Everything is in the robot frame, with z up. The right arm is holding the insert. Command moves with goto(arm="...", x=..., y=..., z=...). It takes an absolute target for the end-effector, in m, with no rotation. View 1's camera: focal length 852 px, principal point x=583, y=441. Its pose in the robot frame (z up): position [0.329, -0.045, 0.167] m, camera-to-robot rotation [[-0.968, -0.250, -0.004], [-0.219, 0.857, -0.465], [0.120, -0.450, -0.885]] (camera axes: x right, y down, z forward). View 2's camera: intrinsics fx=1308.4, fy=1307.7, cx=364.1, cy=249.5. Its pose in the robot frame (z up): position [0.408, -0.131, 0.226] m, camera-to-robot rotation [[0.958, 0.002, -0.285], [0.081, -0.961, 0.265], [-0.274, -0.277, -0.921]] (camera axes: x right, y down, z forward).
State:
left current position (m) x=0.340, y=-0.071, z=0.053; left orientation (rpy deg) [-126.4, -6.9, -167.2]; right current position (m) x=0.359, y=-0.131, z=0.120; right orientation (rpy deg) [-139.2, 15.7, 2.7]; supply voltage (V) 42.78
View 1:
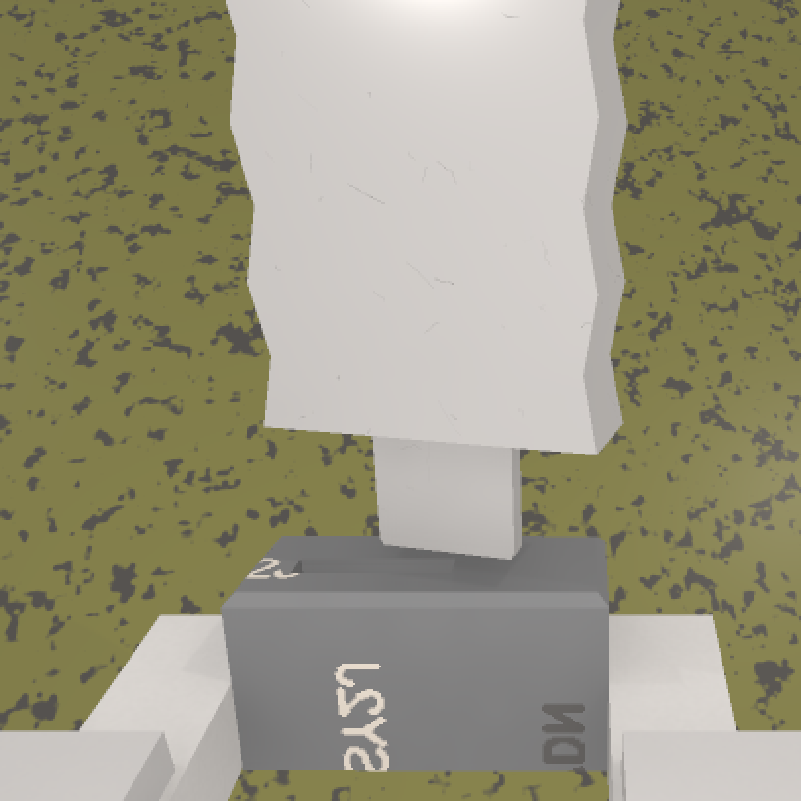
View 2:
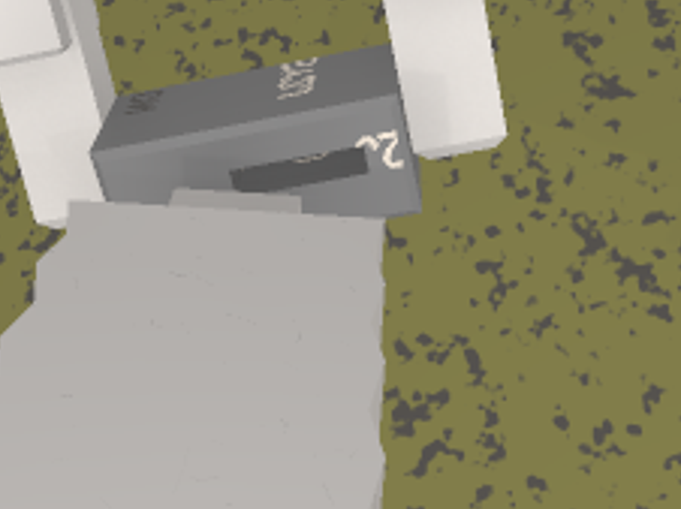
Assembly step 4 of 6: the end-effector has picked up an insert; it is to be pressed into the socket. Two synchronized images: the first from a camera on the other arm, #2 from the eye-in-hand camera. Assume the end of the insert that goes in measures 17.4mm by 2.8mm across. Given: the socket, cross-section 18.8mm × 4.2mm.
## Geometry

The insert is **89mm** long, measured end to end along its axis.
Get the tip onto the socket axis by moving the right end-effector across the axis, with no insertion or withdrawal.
goto(arm="right", x=0.368, y=-0.128, z=0.120)
